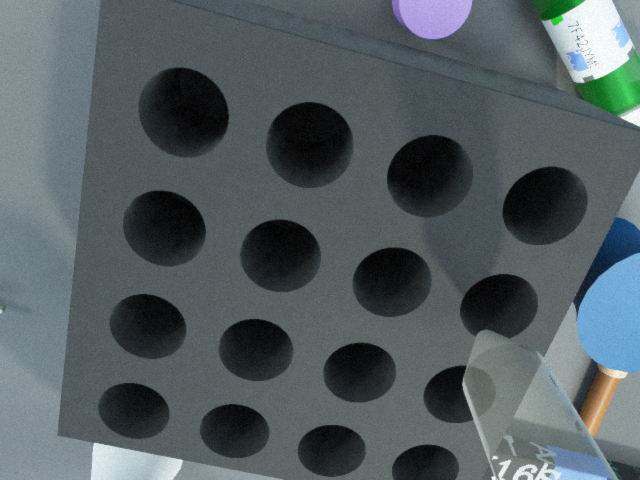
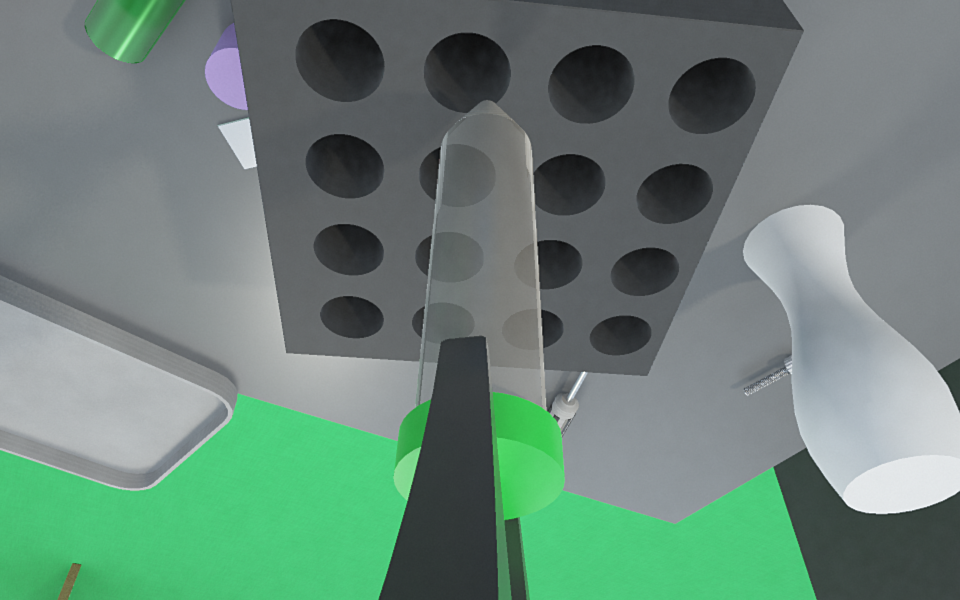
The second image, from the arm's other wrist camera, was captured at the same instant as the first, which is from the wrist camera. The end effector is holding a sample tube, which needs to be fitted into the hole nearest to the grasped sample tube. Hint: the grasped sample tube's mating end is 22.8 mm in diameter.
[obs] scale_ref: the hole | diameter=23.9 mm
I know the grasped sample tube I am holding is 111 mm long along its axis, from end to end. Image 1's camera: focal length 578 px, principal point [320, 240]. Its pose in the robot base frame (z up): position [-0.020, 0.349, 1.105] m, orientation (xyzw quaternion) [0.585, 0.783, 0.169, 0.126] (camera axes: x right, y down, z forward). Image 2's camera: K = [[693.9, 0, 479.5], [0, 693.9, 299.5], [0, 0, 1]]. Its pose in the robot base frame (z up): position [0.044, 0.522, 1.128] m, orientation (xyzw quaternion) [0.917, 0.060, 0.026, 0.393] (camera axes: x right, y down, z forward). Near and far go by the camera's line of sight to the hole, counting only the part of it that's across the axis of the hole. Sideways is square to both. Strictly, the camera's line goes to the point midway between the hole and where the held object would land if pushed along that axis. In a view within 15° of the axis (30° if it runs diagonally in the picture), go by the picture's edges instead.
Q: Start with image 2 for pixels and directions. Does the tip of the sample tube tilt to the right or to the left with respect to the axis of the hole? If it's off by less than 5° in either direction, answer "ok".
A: ok
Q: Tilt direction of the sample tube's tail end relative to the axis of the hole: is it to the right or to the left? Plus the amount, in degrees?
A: left, 1°
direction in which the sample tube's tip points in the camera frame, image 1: [0.00, -0.39, 0.92]
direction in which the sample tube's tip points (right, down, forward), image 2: [0.02, -0.73, 0.69]
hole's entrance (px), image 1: [498, 308]
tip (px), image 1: [485, 337]
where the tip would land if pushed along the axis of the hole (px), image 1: [477, 320]
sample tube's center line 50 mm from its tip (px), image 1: [546, 464]
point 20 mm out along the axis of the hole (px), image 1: [519, 346]
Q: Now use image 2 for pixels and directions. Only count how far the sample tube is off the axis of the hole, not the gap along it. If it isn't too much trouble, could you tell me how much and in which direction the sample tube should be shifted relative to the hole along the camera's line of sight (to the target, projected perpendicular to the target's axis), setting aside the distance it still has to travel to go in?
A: 5.2 mm toward the camera
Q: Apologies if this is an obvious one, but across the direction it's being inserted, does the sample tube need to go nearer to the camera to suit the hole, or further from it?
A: nearer
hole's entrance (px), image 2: [467, 74]
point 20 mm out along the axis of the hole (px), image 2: [466, 114]
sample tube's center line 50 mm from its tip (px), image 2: [484, 231]
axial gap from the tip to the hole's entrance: 9.3 mm
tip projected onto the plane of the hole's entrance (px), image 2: [486, 91]
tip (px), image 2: [487, 109]
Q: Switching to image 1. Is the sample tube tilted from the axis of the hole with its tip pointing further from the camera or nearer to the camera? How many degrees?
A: further, 1°
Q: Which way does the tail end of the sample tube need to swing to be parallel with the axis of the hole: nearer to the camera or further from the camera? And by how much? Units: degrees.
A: further, 1°
